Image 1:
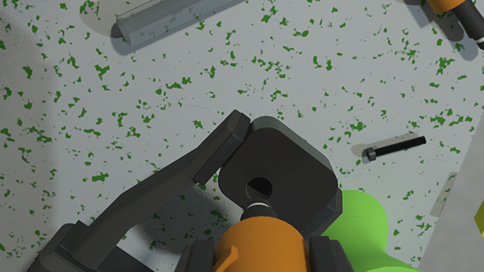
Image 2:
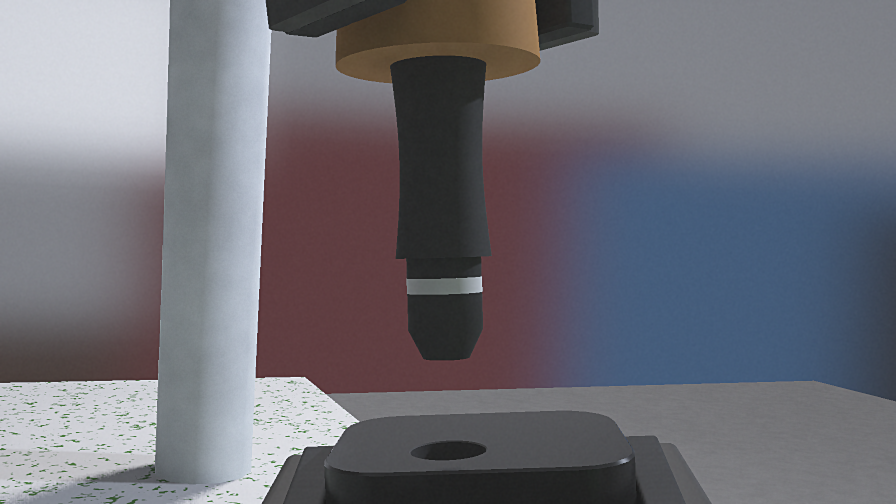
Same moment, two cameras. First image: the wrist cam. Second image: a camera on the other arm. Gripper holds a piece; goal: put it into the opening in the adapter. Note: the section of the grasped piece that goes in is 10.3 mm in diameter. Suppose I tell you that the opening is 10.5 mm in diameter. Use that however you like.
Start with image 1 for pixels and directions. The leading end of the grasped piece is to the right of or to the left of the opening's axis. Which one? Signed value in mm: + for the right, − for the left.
-1
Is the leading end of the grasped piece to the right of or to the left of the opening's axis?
left
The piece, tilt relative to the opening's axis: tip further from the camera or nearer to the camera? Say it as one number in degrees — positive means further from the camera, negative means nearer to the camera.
1
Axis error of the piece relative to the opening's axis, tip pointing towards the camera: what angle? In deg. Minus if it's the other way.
-1
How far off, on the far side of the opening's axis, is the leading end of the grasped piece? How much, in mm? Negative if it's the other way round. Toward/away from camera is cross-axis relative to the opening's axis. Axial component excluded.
1
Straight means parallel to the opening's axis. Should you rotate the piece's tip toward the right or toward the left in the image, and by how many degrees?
Toward the right, 2°
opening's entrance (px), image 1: (259, 189)
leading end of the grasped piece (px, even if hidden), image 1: (257, 206)
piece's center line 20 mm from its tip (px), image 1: (259, 230)
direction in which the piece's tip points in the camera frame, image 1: [0.00, -0.26, 0.97]
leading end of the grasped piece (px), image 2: (446, 357)
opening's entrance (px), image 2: (448, 450)
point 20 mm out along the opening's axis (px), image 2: (442, 306)
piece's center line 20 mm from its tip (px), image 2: (442, 211)
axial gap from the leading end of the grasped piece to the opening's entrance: 13 mm
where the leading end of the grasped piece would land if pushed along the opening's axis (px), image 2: (450, 452)
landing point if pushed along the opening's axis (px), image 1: (257, 192)
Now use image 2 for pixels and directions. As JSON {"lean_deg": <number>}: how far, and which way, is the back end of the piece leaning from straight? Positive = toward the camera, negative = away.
{"lean_deg": -2}
